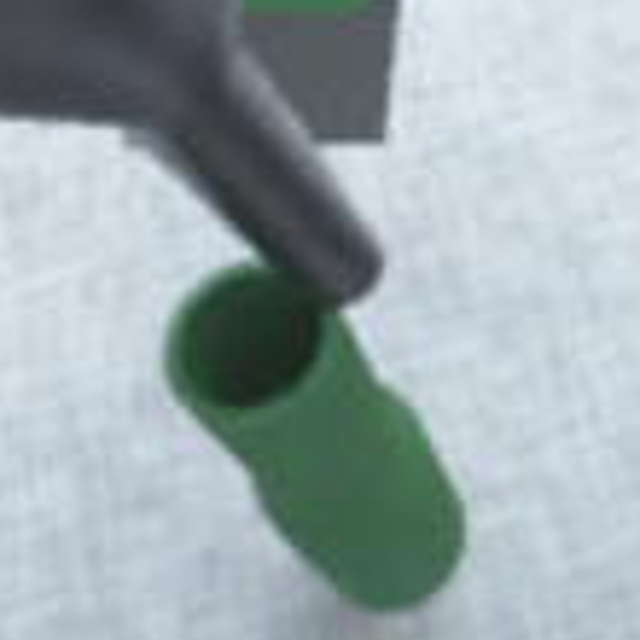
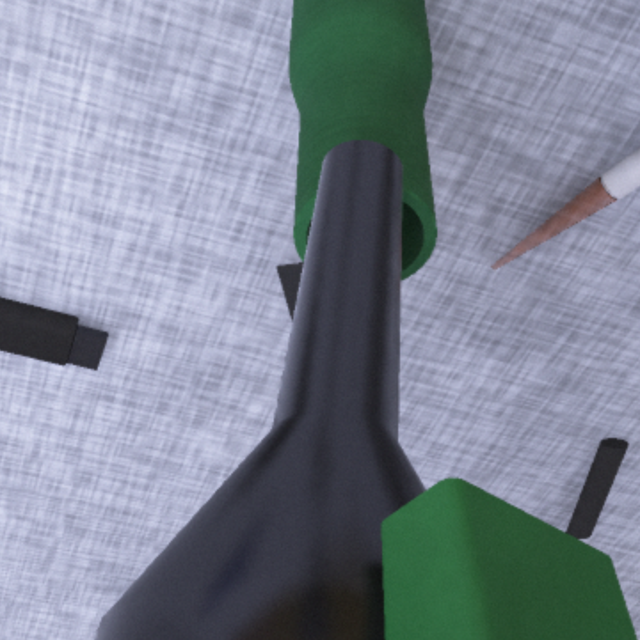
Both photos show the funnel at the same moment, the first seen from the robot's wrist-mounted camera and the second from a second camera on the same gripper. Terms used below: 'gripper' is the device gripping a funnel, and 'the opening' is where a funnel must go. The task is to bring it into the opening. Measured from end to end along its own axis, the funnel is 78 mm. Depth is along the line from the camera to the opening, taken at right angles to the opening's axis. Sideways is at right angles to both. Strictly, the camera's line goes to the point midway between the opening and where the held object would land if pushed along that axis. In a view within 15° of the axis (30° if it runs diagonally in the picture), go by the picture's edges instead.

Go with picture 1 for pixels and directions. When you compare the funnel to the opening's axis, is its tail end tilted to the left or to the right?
left
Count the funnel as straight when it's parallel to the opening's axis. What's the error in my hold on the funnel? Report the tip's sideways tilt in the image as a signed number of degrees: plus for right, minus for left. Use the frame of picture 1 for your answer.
7°
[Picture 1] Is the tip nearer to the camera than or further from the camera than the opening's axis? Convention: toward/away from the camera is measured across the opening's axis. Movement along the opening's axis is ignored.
further
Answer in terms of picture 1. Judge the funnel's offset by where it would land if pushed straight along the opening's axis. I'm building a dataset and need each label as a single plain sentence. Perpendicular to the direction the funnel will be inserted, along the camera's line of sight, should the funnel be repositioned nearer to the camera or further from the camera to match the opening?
It should be repositioned nearer to the camera.
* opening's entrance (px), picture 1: [250, 337]
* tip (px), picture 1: [341, 267]
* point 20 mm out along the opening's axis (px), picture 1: [196, 263]
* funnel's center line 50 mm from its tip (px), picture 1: [130, 25]
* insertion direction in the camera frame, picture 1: [0.08, 0.52, 0.85]
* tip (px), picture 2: [362, 170]
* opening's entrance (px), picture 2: [365, 238]
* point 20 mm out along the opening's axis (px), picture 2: [368, 334]
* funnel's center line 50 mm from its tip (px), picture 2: [329, 493]
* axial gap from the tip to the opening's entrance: 1.0 mm
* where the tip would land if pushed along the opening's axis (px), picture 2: [362, 166]
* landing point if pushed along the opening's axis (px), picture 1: [343, 270]
